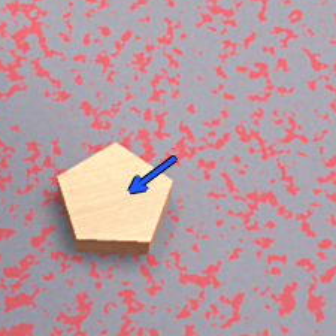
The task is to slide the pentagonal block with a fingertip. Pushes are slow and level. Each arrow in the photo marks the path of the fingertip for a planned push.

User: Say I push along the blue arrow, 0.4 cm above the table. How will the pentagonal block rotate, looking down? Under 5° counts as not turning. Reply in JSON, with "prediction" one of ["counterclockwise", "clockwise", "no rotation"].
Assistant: {"prediction": "no rotation"}
